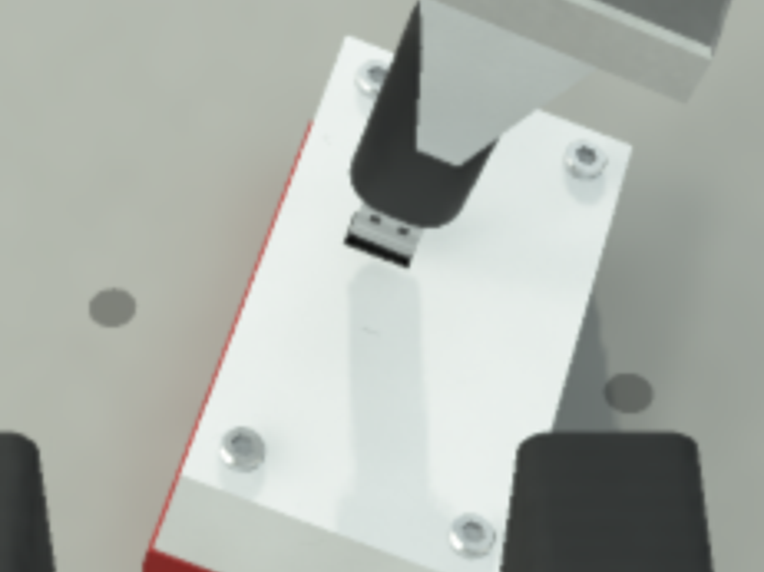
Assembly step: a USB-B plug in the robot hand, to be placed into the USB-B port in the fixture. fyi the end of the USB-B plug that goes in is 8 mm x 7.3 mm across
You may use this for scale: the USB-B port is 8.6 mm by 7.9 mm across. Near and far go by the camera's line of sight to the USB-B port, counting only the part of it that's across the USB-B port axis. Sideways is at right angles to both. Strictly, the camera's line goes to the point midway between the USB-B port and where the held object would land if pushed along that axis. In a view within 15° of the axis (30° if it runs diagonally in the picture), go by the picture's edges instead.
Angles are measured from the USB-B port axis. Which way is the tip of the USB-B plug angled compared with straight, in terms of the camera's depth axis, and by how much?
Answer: Away from the camera, 8°
